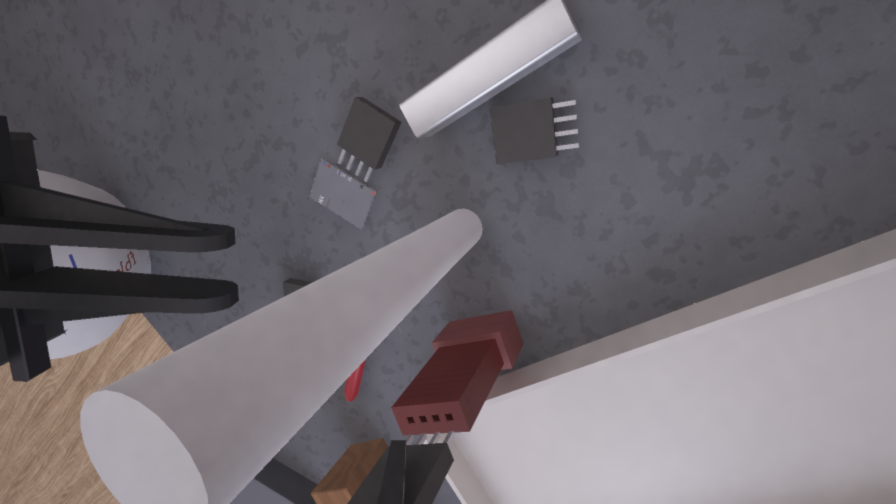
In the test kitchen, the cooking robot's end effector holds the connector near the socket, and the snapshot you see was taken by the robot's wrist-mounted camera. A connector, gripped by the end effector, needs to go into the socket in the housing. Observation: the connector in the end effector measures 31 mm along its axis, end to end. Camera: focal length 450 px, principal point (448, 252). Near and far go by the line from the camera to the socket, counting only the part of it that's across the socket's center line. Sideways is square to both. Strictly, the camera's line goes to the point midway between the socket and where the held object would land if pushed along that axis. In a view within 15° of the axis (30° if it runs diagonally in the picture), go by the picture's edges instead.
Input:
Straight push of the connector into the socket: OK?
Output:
No. Move the connector 3.2 mm to the left and 3.0 mm away from the viewer. Then guide it straight in.
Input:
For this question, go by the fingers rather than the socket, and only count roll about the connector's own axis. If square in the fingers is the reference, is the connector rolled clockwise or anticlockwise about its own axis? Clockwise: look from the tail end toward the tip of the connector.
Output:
anticlockwise
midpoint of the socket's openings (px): (429, 419)
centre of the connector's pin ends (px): (431, 434)
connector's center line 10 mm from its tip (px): (417, 456)
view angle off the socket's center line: 45°
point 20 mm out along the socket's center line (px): (402, 461)
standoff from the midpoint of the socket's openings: 8.0 mm
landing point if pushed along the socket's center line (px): (440, 419)
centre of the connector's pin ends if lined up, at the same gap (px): (419, 434)
